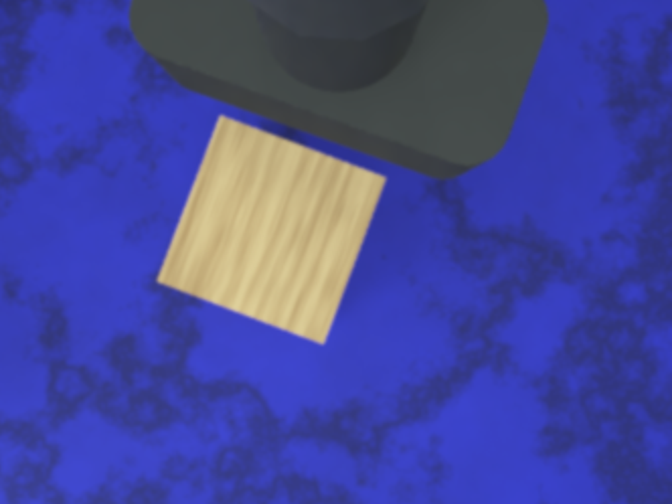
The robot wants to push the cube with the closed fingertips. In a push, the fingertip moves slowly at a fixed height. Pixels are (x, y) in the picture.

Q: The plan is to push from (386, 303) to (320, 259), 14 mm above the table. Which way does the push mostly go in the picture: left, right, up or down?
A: left

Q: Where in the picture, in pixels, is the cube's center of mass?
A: (278, 230)

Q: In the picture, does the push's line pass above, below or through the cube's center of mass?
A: Through it

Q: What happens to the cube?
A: It slides along with almost no turn.
